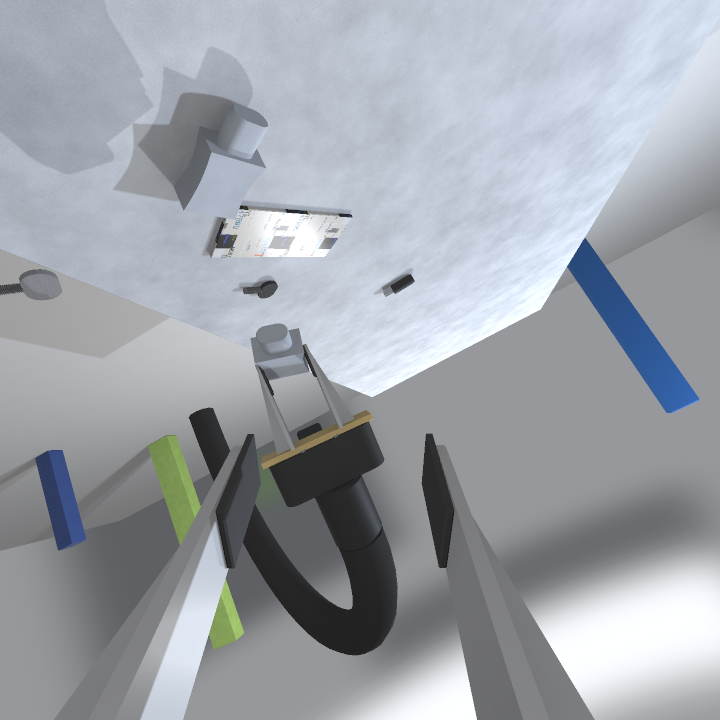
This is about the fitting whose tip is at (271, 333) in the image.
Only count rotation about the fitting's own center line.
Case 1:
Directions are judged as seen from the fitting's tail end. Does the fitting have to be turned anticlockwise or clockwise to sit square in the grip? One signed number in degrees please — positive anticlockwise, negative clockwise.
-12
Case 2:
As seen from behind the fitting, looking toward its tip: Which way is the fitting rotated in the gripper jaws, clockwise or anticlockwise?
Anticlockwise
